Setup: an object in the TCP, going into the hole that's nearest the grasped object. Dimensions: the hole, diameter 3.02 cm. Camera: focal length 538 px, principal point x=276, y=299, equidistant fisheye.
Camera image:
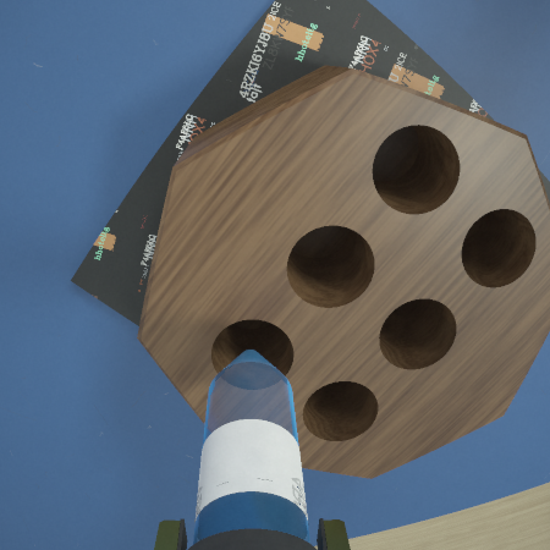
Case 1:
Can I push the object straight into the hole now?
Yes. It's lined up and straight, so push it straight in.
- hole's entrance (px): x=252, y=356
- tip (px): x=250, y=357
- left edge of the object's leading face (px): x=240, y=357
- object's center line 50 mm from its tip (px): x=250, y=448
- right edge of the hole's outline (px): x=293, y=355
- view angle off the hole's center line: 32°
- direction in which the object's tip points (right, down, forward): [-0.04, -0.43, 0.90]
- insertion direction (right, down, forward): [-0.04, -0.43, 0.90]
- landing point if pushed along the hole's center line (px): x=250, y=357
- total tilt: 0°
